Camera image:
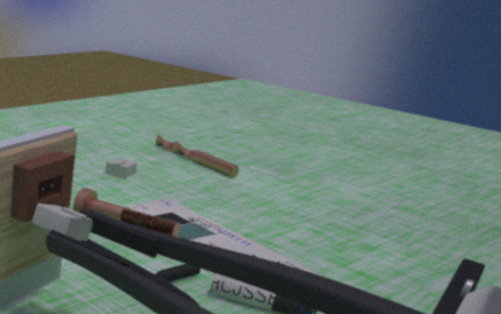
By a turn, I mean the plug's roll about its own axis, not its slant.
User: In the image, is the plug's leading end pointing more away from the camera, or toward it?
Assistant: Away

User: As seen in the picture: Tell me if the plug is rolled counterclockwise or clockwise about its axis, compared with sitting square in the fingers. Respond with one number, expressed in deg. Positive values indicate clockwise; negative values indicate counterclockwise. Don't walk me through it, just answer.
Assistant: 29
